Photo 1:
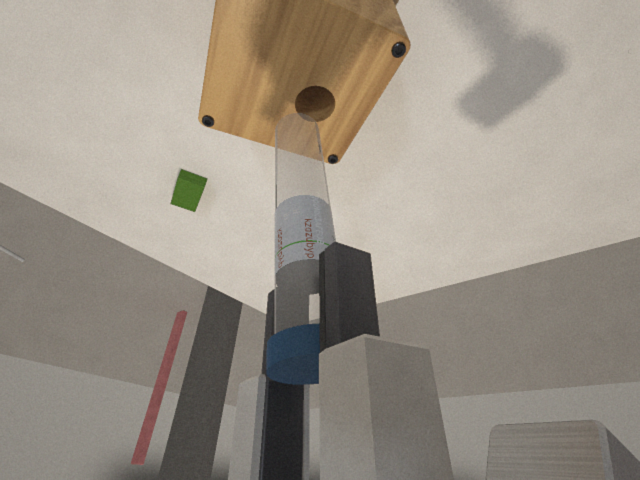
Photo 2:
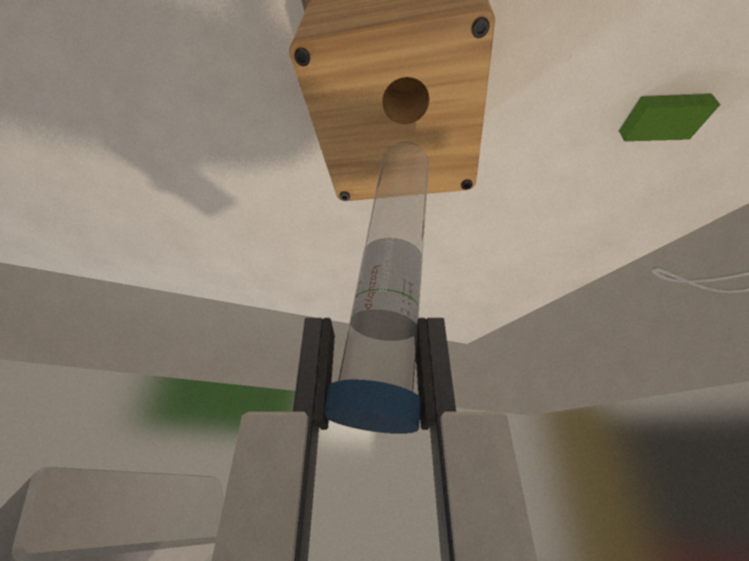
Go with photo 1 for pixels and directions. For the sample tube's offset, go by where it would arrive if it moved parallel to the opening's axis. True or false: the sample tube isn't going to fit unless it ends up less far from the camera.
False
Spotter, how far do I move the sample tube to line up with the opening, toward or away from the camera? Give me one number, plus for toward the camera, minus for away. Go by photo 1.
-5.1 mm
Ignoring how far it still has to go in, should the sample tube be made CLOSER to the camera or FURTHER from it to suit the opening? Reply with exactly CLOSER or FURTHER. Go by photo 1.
FURTHER
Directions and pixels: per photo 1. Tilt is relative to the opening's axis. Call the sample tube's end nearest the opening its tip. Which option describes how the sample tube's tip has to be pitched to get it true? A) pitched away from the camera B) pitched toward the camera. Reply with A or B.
B
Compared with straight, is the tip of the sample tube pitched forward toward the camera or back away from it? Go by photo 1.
The tip is pitched back away from the camera.
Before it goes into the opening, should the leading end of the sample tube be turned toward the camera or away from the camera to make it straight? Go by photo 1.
toward
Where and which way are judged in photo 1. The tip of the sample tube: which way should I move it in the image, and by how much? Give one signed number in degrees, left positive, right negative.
-3°
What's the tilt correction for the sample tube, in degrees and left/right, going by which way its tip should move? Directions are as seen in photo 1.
3° right
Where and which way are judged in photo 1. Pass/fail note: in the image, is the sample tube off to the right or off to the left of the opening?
Off to the left
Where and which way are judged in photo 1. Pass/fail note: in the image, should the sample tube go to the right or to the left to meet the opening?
To the right
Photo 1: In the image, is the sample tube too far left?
Yes
